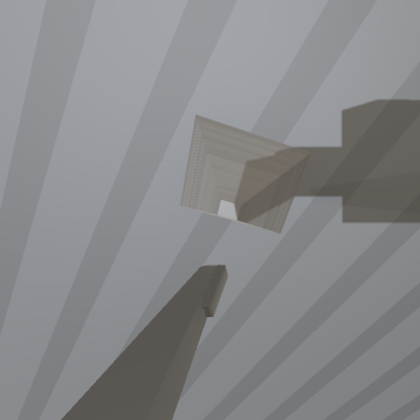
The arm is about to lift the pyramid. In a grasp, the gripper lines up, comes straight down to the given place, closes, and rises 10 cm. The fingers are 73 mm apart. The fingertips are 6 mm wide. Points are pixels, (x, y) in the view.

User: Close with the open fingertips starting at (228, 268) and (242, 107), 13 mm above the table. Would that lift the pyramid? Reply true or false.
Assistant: false
